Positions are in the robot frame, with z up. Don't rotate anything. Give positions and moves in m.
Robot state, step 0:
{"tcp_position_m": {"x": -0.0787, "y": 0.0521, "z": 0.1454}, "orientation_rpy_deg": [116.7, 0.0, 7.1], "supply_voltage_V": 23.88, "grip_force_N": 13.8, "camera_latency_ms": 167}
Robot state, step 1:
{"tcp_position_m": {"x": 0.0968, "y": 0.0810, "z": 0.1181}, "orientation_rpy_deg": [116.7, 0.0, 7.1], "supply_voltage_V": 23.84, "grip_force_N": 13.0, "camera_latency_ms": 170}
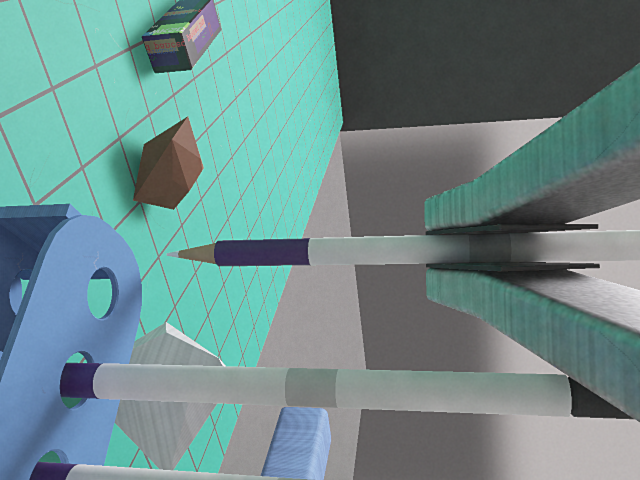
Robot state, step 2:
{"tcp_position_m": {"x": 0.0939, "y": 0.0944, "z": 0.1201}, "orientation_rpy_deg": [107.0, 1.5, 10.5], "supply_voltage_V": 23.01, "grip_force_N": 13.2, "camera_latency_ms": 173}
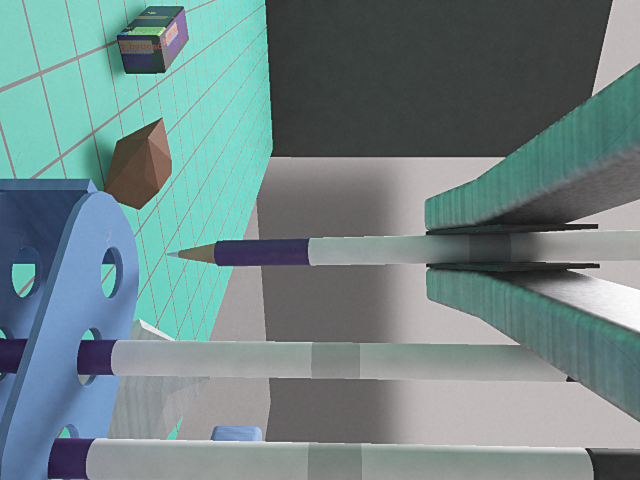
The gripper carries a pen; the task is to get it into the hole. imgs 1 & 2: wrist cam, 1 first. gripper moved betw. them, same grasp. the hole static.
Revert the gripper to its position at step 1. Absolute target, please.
{"x": 0.0968, "y": 0.0810, "z": 0.1181}
